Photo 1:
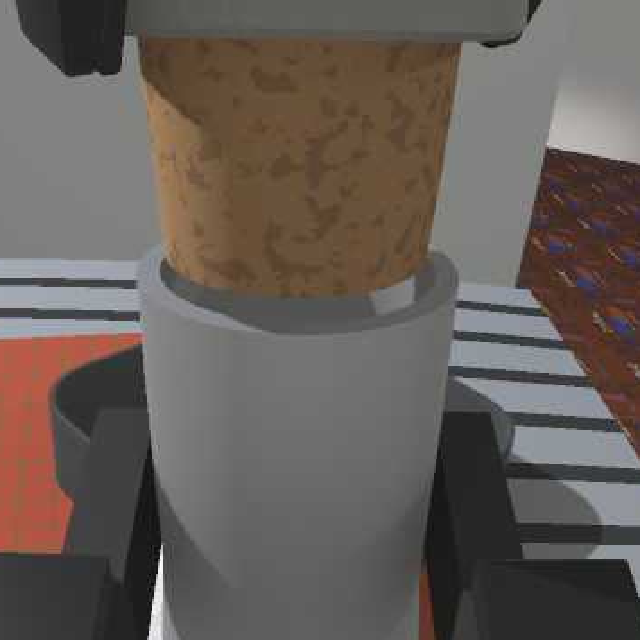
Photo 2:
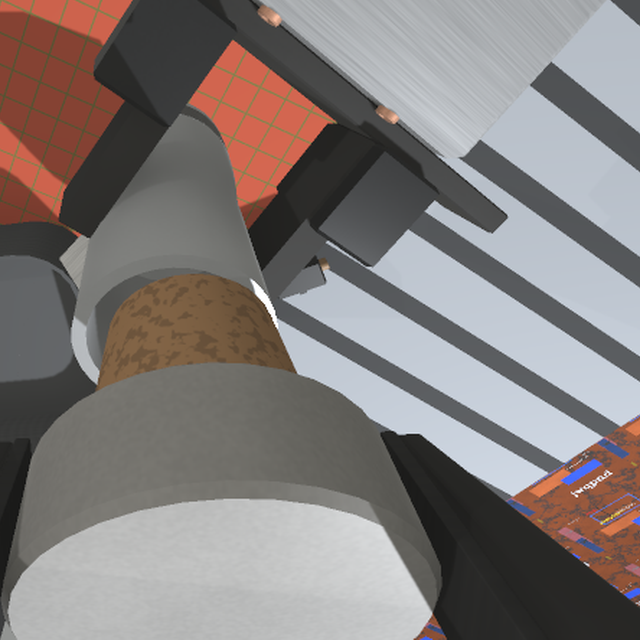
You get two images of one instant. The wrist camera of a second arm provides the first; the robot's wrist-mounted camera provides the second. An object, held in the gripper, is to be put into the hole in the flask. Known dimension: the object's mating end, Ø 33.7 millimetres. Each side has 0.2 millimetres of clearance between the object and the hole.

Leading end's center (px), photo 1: (295, 246)
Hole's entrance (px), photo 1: (297, 263)
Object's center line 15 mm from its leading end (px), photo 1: (297, 121)
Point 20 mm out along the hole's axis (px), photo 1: (300, 105)
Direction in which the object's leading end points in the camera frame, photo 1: [-0.01, 0.80, 0.60]
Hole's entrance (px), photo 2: (174, 339)
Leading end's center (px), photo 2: (191, 341)
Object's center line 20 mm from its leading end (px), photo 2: (201, 439)
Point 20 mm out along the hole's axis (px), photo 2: (180, 430)
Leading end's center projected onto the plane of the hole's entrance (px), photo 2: (189, 326)
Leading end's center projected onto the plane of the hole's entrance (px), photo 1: (295, 277)
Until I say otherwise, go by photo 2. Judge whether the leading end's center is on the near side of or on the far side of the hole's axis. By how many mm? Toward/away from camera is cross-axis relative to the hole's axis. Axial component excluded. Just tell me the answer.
3.2 mm to the near side
